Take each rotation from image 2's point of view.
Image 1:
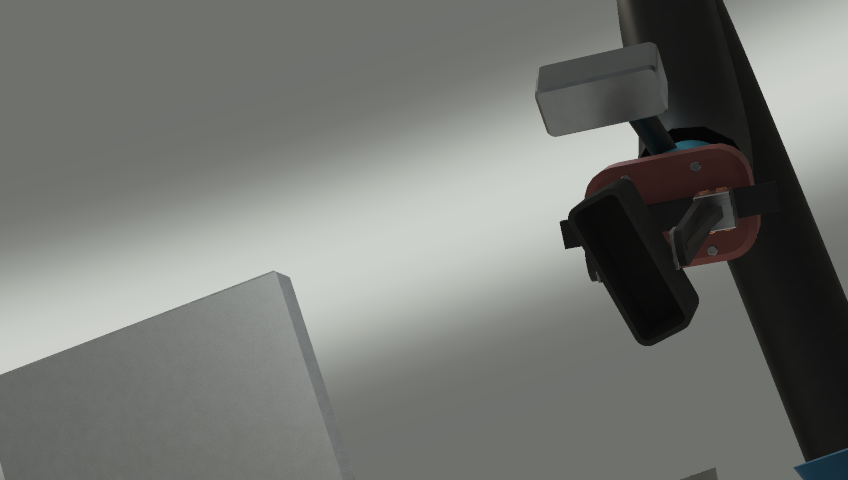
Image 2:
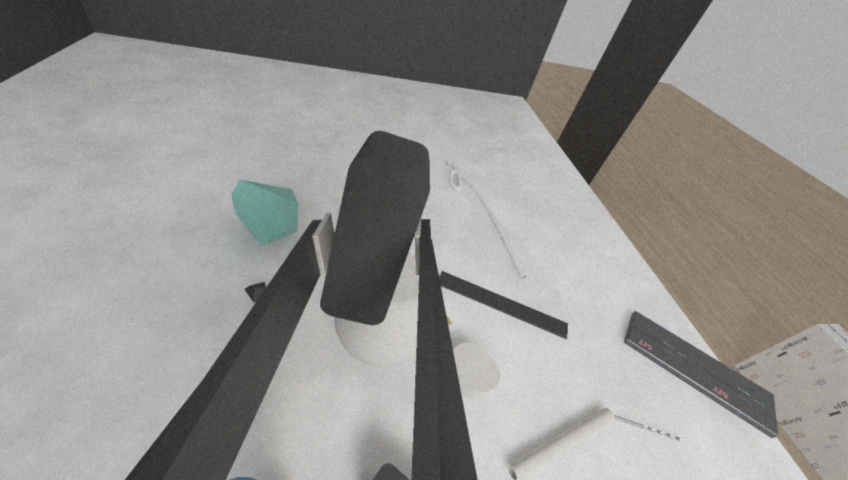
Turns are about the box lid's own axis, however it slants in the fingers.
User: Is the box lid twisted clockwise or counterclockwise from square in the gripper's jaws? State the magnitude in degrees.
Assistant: 18.4° clockwise

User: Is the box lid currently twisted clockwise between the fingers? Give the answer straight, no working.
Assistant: Yes
